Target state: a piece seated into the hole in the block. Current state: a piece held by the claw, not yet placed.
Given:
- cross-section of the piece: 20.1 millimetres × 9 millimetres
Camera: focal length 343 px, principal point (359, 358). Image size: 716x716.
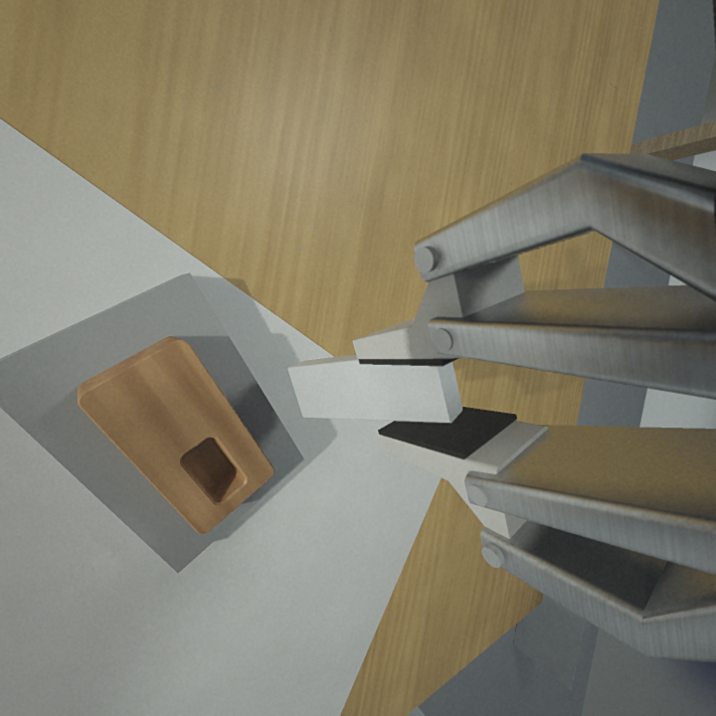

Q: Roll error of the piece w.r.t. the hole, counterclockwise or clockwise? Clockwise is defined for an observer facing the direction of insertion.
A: clockwise

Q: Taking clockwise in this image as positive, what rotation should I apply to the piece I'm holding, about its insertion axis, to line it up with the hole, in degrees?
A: -16°

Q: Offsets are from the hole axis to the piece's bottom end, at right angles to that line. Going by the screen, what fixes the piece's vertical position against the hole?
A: Bring it lower

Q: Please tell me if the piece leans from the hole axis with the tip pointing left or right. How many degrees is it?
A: 12° left

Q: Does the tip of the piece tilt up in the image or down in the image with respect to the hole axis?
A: down

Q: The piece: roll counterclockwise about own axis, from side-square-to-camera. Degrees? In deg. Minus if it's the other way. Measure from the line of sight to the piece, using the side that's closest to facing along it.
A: 20
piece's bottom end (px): (304, 388)
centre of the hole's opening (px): (215, 471)
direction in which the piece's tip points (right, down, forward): [-0.76, 0.09, 0.64]
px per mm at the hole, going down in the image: 2.8
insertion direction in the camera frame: [-0.63, -0.14, 0.77]
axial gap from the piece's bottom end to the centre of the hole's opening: 2.7 mm
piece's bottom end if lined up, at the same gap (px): (218, 474)
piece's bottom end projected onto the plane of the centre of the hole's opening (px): (300, 387)
